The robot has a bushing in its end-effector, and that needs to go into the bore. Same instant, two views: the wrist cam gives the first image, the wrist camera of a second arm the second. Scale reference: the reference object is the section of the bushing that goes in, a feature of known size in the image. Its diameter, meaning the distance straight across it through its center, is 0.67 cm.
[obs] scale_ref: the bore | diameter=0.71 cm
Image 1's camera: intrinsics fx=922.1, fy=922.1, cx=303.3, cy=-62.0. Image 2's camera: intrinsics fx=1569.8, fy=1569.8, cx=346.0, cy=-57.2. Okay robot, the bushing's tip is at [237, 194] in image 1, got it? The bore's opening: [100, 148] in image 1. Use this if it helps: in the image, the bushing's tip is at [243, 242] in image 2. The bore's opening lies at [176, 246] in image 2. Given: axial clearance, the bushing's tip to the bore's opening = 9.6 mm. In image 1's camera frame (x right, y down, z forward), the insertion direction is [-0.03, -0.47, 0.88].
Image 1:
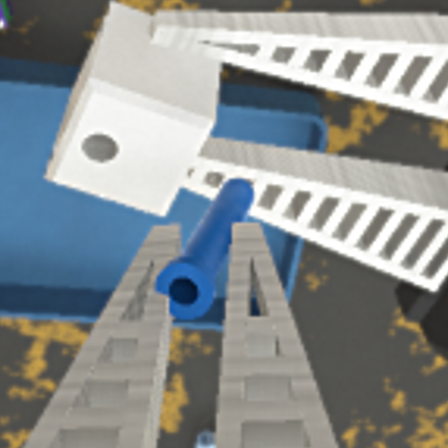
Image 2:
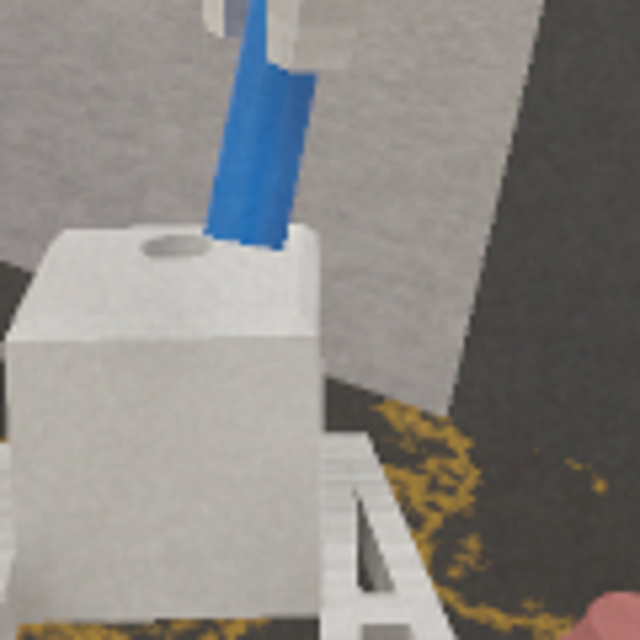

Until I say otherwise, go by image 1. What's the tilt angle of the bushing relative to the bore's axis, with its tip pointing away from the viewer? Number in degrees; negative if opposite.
17

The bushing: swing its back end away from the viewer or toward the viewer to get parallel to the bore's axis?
away

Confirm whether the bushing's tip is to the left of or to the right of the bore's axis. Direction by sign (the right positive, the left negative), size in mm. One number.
26.6

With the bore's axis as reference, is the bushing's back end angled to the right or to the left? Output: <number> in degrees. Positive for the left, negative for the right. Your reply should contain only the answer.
14

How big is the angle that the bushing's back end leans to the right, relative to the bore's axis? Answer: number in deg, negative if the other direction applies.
-14

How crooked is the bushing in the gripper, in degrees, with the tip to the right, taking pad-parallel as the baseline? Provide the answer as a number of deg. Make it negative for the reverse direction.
11

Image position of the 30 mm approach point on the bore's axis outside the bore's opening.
[68, 272]

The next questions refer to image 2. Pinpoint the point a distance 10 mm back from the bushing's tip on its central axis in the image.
[267, 120]

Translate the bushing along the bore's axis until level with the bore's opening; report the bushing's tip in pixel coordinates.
[247, 354]

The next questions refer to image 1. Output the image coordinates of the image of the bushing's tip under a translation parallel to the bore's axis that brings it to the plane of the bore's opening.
[239, 159]

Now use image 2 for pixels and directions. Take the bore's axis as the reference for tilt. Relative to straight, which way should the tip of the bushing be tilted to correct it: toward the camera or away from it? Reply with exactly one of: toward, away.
away

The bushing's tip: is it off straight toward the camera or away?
Toward, by 17°.
